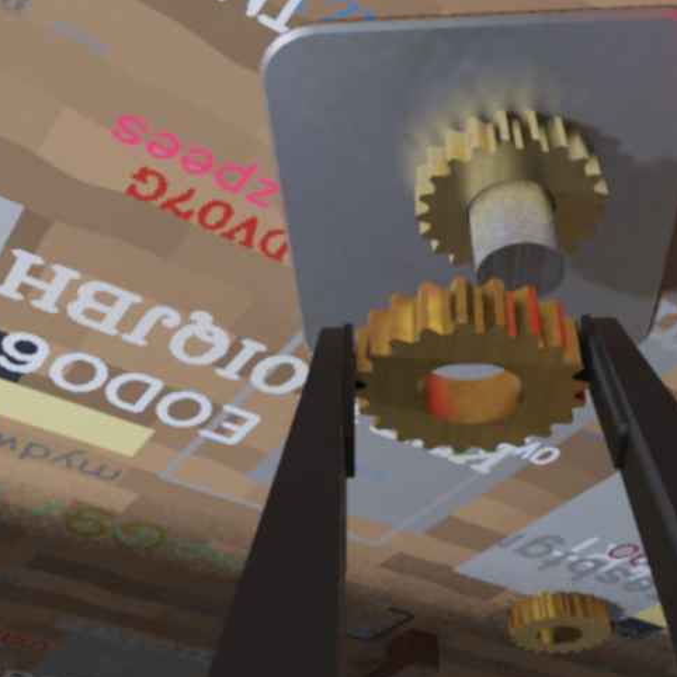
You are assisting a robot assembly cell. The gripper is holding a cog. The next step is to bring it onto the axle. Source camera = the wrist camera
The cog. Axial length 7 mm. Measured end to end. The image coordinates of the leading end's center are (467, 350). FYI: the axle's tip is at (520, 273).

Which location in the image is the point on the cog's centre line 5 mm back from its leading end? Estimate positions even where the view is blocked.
(468, 381)
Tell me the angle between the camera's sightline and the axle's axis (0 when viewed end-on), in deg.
49
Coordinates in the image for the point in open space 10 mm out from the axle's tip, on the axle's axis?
(529, 325)
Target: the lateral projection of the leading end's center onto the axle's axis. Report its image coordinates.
(535, 361)
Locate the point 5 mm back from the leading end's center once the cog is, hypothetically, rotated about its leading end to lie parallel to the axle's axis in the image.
(469, 380)
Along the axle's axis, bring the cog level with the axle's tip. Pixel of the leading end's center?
(458, 262)
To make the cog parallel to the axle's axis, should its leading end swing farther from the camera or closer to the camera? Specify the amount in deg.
1 degree farther
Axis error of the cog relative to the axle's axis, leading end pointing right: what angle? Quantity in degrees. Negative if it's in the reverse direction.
2
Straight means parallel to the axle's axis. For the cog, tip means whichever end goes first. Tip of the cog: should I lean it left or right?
Left.
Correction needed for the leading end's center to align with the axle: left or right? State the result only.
Right
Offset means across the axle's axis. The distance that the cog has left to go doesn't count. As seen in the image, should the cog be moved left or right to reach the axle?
Right
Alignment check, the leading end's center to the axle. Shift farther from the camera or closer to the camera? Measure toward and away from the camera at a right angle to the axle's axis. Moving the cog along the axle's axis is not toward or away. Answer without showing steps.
Farther
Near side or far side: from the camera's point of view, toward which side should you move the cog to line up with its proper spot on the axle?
Far side
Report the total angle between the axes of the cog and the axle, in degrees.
3
